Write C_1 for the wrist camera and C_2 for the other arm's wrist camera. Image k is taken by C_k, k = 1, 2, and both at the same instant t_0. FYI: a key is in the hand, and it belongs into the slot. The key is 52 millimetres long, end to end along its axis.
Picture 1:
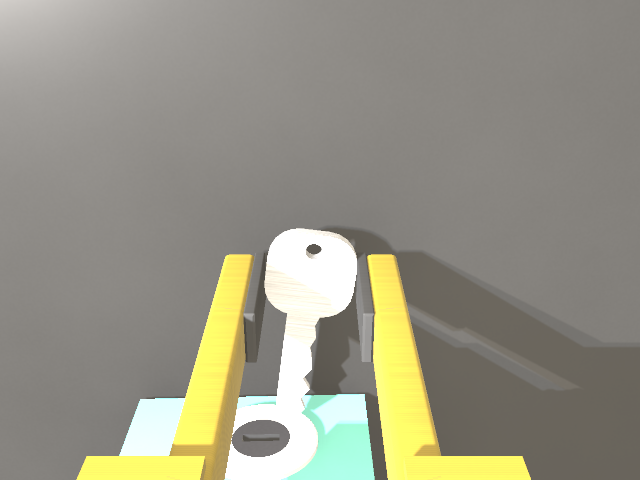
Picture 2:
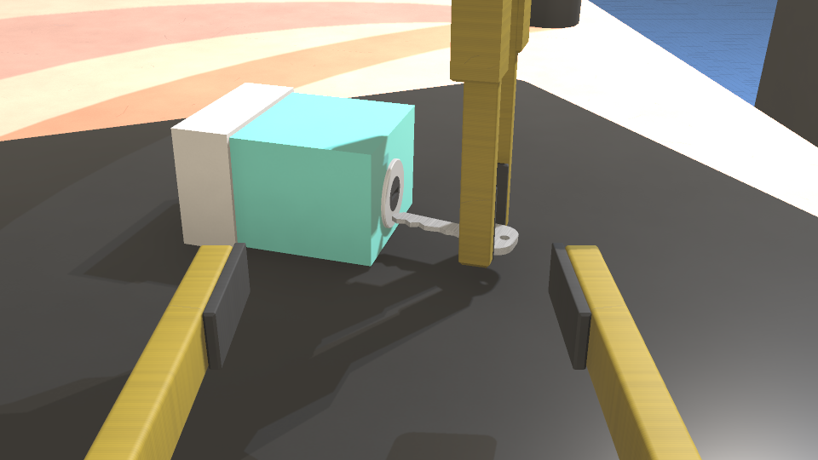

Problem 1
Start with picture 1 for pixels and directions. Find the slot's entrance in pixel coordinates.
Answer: (260, 437)

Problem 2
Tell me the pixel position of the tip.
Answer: (291, 414)

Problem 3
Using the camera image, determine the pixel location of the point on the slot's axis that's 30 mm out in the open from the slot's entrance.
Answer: (254, 335)

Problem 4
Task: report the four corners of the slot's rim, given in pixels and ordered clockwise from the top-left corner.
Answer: (242, 434), (279, 434), (279, 440), (241, 441)

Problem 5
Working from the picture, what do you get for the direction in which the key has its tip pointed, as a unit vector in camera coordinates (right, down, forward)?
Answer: [-0.13, 0.92, 0.38]

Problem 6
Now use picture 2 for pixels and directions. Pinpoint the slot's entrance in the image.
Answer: (394, 193)

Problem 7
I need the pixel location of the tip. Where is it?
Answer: (393, 216)

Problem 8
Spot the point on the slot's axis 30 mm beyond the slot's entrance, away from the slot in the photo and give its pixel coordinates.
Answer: (465, 203)

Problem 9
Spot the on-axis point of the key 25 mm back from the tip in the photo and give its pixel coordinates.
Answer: (449, 229)

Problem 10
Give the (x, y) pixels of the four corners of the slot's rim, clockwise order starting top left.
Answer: (398, 186), (397, 192), (391, 201), (391, 195)

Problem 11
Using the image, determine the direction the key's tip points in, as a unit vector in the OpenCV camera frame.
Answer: [-0.92, -0.20, 0.35]

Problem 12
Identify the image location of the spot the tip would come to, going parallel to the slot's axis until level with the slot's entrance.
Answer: (389, 216)

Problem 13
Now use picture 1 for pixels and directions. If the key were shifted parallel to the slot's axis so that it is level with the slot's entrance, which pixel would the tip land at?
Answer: (291, 419)

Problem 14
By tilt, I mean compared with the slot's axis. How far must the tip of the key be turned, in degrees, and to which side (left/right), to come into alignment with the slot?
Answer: 8 degrees, right

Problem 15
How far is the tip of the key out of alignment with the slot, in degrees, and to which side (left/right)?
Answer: 8 degrees, left

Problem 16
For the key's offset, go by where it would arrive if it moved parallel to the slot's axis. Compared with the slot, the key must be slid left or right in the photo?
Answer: Left

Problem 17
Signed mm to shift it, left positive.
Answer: 8.2 mm

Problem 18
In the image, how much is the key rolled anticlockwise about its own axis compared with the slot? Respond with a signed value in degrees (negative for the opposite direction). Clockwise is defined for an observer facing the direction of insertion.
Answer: -1

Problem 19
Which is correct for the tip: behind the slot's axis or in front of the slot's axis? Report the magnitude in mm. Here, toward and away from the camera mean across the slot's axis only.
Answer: behind, 6.4 mm
